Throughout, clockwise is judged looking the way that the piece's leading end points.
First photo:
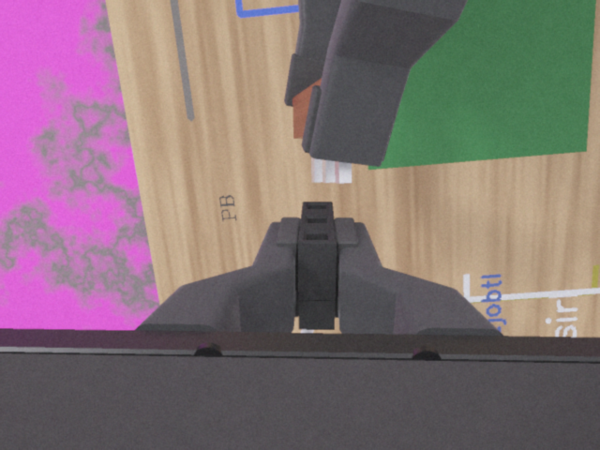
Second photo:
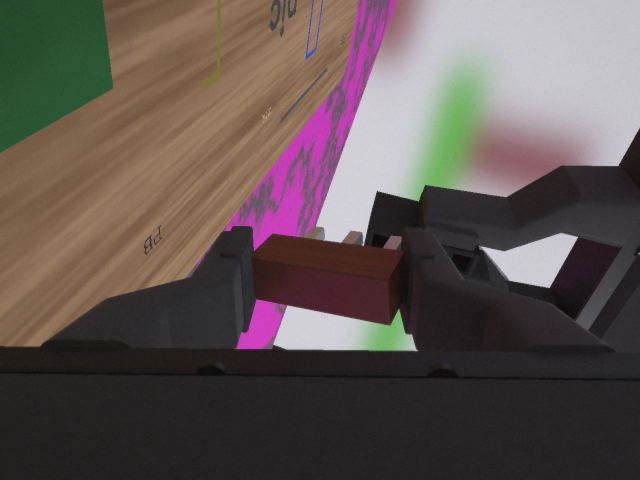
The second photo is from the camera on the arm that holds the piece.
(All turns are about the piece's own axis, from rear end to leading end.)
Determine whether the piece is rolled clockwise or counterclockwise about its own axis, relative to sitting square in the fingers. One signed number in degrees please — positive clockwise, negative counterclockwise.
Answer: -7

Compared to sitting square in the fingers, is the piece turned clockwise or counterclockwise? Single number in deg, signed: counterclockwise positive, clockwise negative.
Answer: +7
